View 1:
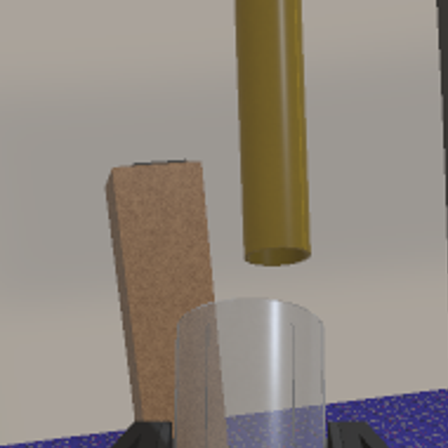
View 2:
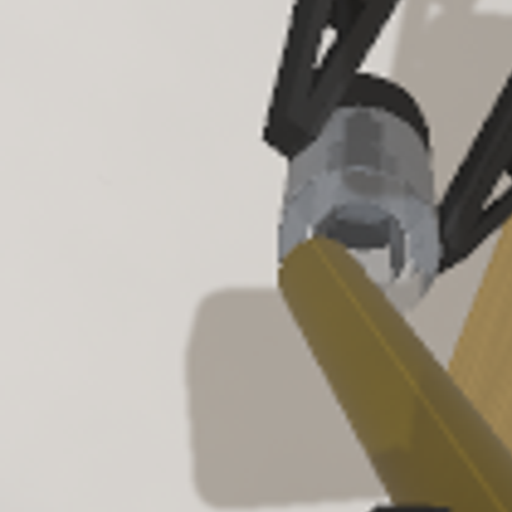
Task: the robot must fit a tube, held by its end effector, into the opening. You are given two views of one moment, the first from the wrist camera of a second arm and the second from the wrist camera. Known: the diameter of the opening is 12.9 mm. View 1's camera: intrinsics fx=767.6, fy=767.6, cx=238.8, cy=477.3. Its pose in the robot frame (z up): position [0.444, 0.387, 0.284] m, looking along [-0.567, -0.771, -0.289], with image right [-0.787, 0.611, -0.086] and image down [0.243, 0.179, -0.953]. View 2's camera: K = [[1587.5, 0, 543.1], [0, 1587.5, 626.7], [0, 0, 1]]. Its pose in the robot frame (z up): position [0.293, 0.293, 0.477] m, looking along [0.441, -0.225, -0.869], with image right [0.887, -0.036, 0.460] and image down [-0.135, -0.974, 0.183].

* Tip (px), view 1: (277, 256)
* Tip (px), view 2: (319, 278)
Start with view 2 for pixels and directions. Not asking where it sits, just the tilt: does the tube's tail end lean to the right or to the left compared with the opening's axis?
Right
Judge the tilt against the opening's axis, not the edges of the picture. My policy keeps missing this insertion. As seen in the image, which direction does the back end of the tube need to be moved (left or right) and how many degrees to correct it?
Left, 9 degrees
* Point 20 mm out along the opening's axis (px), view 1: (250, 207)
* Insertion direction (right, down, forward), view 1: [0.00, 0.98, -0.22]
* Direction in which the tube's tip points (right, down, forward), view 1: [0.04, 1.00, 0.00]
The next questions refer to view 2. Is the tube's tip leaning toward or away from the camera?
It's leaning away from the camera.
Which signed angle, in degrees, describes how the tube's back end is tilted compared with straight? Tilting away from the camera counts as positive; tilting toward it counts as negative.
-9°
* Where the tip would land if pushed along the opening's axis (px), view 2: (322, 244)
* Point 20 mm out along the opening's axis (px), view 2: (357, 304)
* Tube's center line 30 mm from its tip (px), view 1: (270, 63)
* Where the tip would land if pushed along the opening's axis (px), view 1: (277, 335)
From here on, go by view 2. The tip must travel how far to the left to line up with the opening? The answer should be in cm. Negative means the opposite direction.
-0.5
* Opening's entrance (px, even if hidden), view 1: (250, 329)
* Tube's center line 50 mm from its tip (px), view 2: (387, 382)
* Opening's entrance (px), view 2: (359, 249)
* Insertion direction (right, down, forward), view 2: [-0.09, -0.54, 0.84]
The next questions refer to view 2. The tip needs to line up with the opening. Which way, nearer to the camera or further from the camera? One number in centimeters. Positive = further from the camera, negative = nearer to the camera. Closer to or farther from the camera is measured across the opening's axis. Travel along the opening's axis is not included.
0.0
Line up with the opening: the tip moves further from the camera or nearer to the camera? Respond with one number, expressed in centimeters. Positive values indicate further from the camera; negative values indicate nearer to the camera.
0.0
